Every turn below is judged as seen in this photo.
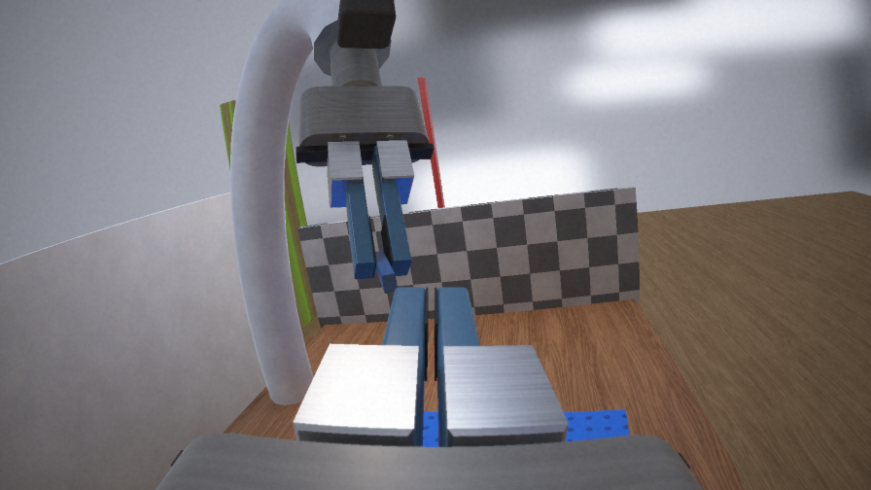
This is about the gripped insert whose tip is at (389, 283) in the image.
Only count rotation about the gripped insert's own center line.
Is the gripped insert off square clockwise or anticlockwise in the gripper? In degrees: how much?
anticlockwise, 9°
